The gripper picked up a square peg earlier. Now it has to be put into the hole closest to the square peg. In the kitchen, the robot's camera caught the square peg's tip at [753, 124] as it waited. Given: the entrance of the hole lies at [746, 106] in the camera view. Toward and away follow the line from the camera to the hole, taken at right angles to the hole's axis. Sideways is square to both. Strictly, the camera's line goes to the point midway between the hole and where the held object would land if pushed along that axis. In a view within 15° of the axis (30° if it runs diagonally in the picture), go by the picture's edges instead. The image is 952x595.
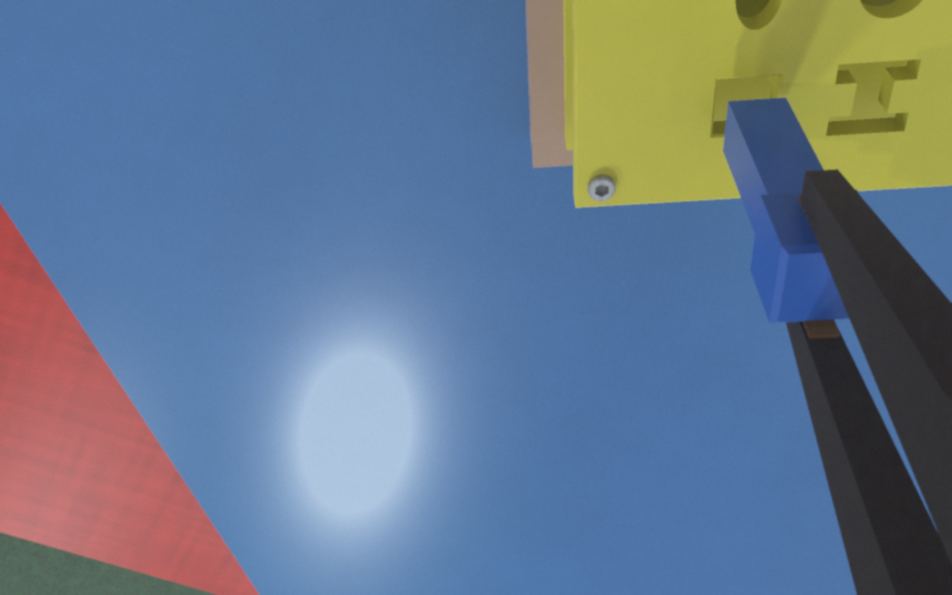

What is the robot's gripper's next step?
It's lined up and straight, so slide it straight in.
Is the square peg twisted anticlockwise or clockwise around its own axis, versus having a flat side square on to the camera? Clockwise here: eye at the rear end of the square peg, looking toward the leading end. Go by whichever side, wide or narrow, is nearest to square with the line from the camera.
clockwise
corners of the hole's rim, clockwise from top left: [718, 80], [781, 76], [773, 131], [712, 135]
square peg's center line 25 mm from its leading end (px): [785, 193]
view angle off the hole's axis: 32 deg
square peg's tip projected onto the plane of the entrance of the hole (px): [746, 108]
